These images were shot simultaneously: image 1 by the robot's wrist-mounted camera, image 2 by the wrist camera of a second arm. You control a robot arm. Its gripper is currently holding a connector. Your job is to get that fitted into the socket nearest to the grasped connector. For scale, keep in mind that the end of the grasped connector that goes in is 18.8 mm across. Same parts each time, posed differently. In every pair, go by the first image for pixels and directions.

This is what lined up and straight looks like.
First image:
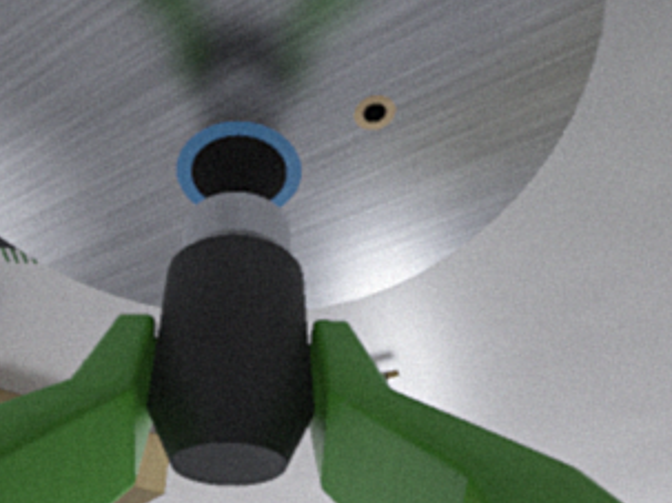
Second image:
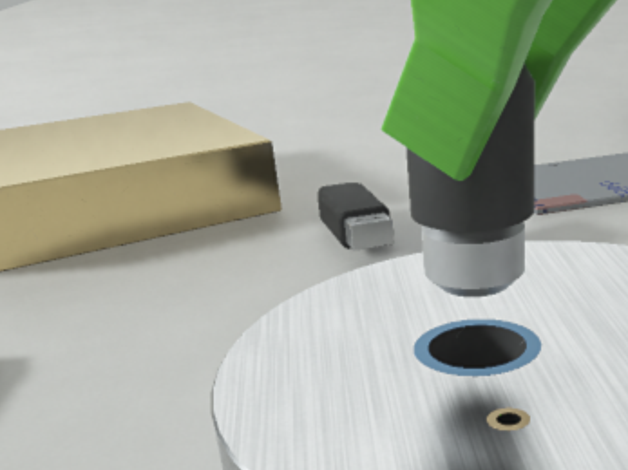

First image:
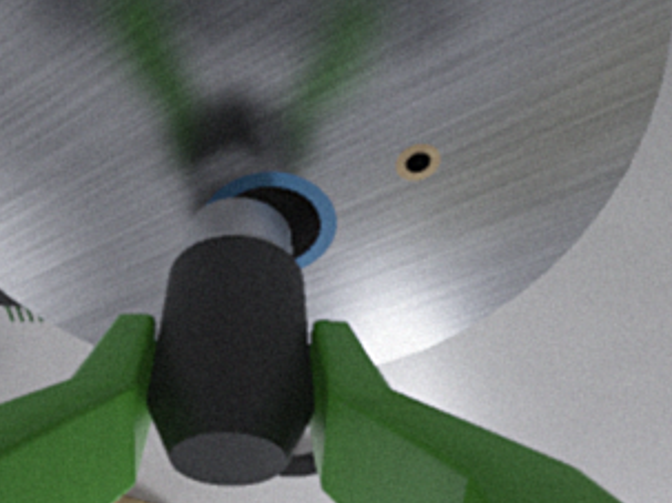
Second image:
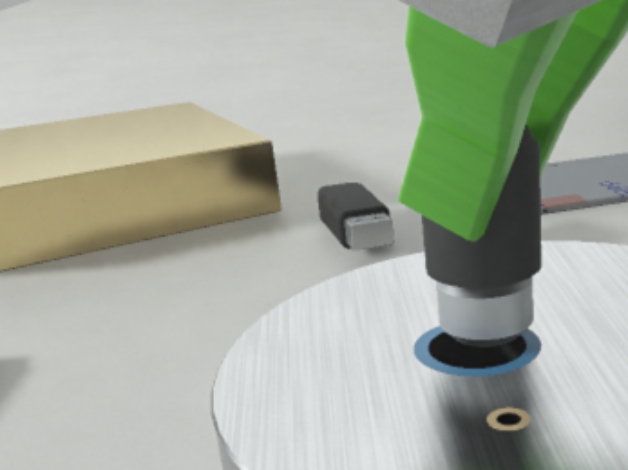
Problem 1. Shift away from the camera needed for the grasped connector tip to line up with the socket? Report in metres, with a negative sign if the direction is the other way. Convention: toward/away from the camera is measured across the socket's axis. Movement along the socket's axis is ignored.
0.000

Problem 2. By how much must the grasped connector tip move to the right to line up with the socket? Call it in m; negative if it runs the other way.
0.006

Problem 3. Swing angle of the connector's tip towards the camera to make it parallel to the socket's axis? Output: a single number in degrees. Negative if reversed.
-1

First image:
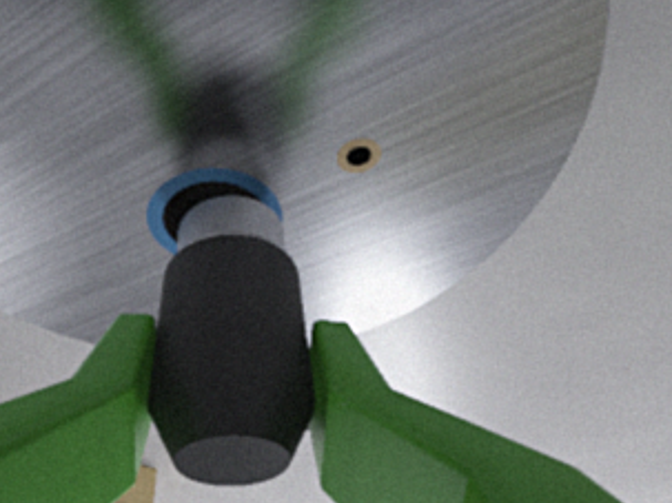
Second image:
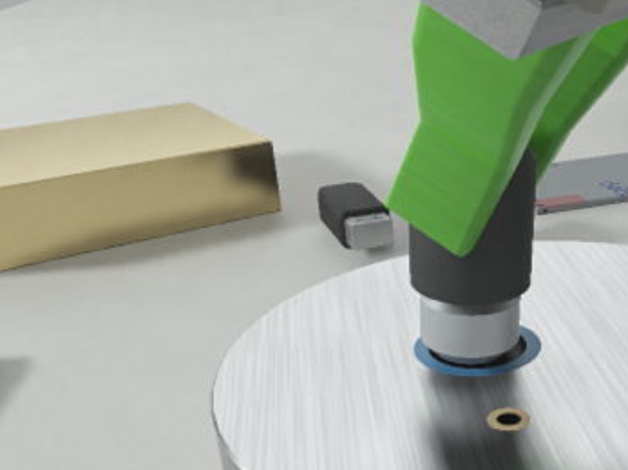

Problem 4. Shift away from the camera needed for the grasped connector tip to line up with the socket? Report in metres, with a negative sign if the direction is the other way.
0.000

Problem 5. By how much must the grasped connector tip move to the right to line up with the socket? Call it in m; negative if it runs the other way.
-0.003

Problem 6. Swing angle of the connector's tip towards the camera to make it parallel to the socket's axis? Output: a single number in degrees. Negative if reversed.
3
